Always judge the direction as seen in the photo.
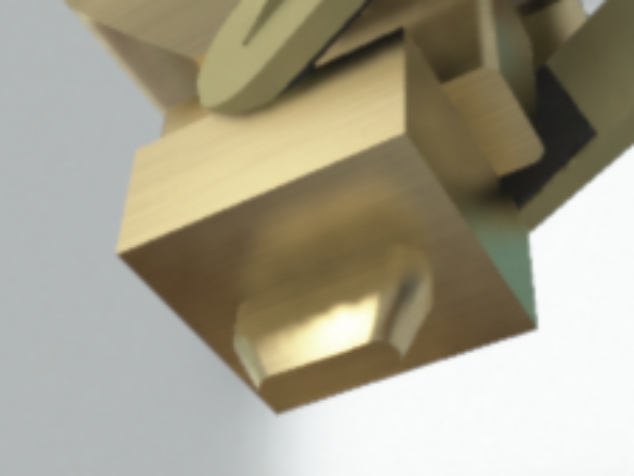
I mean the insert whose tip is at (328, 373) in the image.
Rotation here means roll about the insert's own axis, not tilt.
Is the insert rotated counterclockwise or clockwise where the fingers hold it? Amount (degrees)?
clockwise, 16 degrees
